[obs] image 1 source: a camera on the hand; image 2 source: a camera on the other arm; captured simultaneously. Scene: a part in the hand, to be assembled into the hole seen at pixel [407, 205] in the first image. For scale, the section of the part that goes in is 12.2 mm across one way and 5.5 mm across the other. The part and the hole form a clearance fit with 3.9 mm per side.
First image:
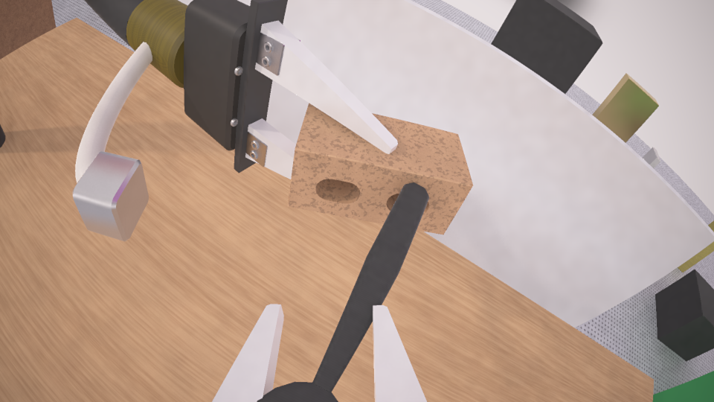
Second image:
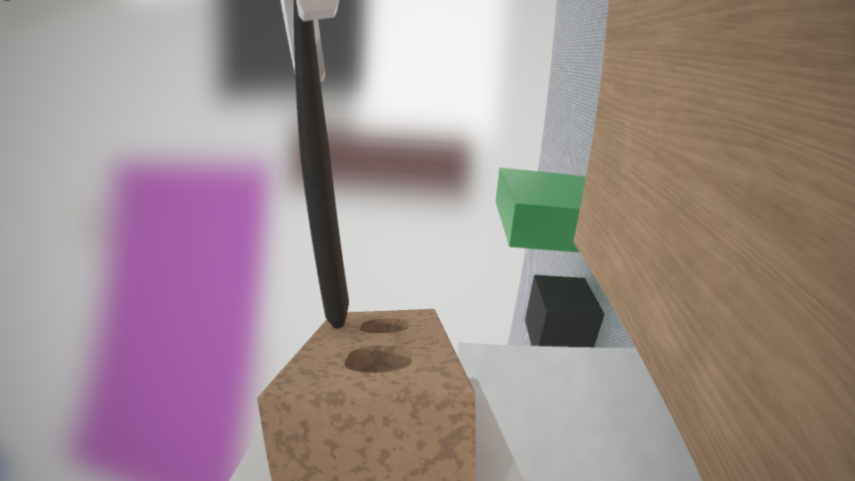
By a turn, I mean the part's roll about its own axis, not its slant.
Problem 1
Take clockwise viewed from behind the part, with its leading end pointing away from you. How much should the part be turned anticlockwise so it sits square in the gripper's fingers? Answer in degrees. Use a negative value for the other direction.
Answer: +20
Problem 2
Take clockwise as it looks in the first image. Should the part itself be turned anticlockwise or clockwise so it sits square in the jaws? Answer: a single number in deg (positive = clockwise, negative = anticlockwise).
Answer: -20
